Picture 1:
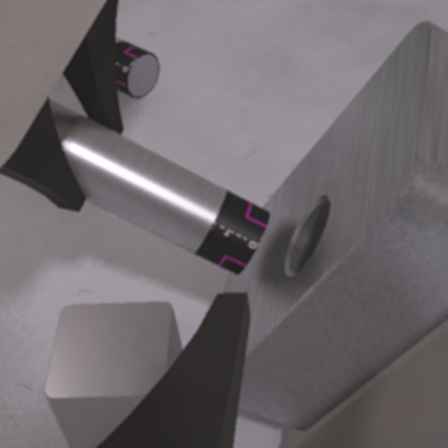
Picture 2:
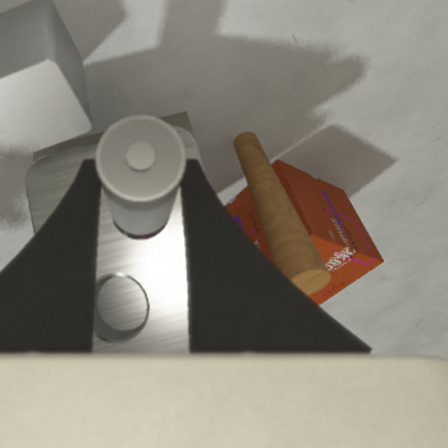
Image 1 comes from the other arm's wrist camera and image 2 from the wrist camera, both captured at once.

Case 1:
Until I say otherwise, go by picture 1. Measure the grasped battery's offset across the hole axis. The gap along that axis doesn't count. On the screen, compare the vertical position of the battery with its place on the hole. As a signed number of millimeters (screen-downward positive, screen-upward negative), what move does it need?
-8.4 mm
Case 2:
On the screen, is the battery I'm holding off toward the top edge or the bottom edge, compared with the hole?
bottom
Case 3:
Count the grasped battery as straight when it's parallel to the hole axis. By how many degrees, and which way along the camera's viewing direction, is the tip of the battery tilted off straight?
6° toward the camera
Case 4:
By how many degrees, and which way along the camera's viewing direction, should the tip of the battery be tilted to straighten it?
6° away from the camera
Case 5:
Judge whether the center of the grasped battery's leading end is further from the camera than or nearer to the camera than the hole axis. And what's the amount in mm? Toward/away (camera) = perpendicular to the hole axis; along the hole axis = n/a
33.3 mm further
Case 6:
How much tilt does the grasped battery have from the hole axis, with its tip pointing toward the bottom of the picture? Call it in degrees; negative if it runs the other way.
1
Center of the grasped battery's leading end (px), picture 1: (254, 243)
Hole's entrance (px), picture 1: (307, 235)
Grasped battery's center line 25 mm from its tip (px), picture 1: (176, 204)
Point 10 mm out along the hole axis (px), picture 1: (273, 219)
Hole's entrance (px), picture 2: (115, 307)
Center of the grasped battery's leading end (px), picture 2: (140, 210)
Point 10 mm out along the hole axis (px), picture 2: (112, 309)
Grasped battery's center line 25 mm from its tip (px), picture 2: (140, 196)
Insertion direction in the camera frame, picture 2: [0.07, 0.23, 0.97]
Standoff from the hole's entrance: 3.4 mm
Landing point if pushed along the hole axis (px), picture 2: (141, 211)
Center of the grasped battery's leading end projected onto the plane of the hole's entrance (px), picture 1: (264, 248)
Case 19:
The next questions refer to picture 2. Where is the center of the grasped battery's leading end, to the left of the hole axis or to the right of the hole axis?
Right
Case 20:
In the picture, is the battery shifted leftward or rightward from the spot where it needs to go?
It's shifted rightward.
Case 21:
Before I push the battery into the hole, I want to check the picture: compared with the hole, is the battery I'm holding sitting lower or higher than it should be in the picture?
higher
